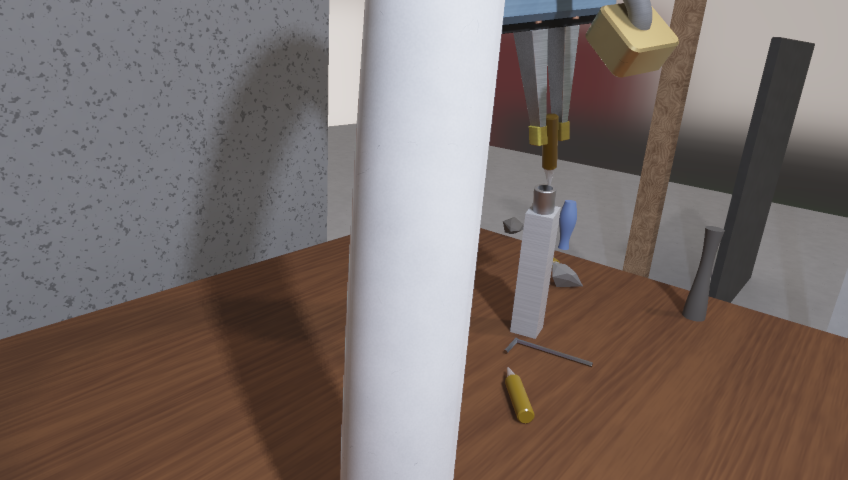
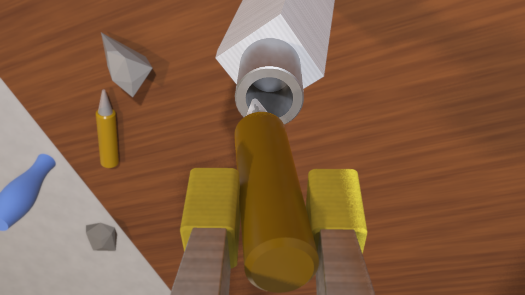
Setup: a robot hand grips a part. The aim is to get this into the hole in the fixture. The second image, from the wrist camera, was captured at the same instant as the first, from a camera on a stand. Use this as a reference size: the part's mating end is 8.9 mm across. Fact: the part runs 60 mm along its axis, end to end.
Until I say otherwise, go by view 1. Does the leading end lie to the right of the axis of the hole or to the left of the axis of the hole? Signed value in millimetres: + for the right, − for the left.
+2.7
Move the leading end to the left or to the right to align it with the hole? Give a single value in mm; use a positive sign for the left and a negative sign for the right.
+2.7
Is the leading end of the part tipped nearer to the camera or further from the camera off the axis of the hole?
Further
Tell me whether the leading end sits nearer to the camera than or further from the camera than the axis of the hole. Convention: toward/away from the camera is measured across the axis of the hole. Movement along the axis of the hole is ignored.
Further
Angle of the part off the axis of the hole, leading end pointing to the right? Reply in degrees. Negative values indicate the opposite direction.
+4
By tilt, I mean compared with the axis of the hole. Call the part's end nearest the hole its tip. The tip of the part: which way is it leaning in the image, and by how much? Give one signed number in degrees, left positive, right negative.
-4°
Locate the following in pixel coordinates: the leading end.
(548, 185)
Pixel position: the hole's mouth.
(545, 187)
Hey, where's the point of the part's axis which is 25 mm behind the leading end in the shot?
(549, 157)
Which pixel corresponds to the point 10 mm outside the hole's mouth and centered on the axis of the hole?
(546, 176)
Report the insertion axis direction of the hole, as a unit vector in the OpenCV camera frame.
[0.01, 0.88, 0.48]
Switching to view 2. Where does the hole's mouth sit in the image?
(269, 98)
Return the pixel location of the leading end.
(254, 101)
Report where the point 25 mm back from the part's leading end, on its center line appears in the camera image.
(263, 152)
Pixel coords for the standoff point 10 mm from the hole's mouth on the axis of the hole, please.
(268, 117)
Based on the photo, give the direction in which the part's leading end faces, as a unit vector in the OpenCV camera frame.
[-0.09, -0.52, 0.85]
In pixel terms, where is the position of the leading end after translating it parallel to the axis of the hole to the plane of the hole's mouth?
(255, 99)
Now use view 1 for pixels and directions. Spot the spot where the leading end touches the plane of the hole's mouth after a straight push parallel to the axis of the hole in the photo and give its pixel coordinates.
(548, 186)
